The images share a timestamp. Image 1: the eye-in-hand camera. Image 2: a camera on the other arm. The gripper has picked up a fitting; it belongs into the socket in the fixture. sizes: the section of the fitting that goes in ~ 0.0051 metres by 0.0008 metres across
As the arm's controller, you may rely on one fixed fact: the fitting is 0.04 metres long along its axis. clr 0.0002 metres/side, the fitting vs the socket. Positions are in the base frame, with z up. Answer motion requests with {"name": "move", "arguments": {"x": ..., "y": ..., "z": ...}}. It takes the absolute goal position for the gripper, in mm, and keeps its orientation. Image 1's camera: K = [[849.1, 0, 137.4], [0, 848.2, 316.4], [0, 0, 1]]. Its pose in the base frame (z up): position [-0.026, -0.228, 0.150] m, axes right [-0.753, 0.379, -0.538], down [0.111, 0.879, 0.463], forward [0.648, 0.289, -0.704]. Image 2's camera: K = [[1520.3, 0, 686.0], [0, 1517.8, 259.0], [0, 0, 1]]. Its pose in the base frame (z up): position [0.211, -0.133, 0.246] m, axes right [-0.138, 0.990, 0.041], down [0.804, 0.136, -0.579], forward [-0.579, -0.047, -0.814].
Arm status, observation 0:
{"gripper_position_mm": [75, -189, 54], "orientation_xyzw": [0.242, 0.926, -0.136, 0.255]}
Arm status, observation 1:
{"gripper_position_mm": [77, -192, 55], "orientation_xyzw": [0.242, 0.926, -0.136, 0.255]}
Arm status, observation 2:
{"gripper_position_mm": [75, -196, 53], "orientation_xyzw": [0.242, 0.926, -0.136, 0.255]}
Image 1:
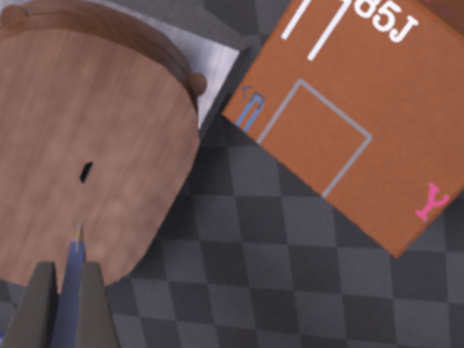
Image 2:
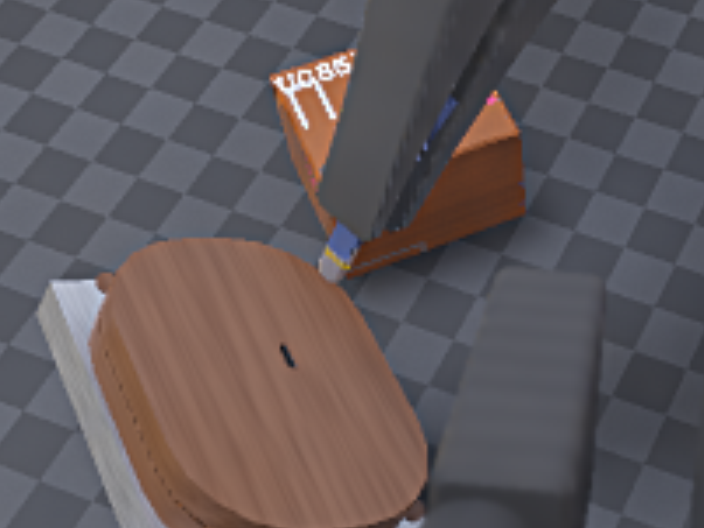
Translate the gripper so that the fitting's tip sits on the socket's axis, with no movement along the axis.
{"name": "move", "arguments": {"x": 76, "y": -195, "z": 53}}
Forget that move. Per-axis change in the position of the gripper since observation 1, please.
[-2, -4, -2]
